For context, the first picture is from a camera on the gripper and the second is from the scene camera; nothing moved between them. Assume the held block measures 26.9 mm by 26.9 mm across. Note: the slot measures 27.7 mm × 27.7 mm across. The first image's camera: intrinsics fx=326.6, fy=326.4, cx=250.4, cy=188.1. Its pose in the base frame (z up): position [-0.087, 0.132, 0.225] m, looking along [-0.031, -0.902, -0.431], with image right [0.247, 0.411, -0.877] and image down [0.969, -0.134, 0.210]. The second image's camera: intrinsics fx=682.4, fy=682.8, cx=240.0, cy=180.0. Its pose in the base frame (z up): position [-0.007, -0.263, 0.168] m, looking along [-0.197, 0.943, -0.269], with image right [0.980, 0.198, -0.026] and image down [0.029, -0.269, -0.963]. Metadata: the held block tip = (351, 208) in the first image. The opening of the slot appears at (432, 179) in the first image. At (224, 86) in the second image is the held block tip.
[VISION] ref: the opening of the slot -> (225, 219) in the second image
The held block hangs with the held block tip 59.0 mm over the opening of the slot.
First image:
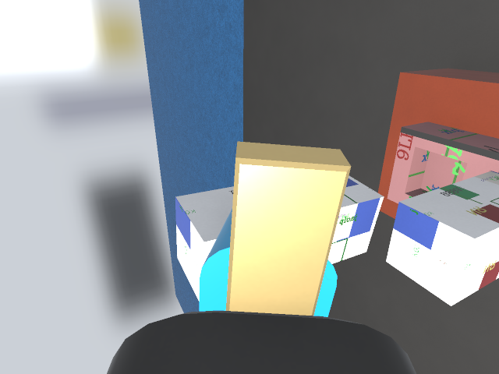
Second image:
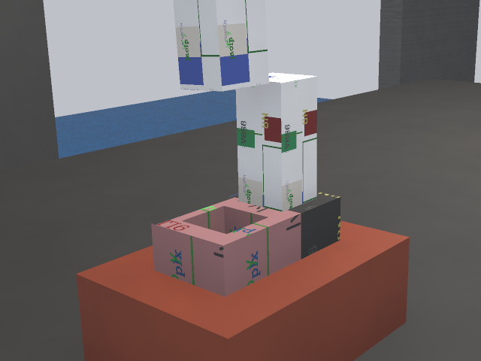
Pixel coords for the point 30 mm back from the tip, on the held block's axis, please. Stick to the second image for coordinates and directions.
(219, 14)

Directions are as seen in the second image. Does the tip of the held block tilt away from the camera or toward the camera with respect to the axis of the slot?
Toward

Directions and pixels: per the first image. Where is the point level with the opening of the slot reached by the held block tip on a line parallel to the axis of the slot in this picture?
(437, 181)

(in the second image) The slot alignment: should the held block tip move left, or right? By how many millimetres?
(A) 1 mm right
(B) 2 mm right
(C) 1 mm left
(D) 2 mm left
D

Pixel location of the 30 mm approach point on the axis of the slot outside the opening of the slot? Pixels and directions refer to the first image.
(392, 192)

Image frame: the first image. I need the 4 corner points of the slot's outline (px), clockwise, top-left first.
(415, 146), (467, 163), (451, 214), (404, 193)

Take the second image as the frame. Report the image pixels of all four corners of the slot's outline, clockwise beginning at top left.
(181, 220), (223, 205), (268, 217), (226, 234)

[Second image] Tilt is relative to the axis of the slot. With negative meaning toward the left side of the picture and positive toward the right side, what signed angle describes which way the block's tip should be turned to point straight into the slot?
-2°

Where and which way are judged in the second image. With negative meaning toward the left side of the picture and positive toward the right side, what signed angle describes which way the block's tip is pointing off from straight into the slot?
+2°

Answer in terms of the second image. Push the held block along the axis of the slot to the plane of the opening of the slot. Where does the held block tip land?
(229, 217)

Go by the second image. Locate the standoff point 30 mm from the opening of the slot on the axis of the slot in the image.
(222, 153)

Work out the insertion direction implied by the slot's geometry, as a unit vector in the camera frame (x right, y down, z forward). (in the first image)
[0.88, -0.21, 0.43]

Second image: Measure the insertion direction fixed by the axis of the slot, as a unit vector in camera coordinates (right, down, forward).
[0.03, 0.96, 0.27]

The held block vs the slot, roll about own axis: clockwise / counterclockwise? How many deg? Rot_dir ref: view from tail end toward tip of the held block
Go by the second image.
Clockwise, 5°

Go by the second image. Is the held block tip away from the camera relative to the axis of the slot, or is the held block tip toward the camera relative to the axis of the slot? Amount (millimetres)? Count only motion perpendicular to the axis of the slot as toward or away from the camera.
Away, 2 mm

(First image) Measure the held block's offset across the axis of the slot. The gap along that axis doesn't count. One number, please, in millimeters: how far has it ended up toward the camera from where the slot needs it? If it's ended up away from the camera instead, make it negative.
+2 mm

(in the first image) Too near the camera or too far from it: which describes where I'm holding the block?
Too near the camera.
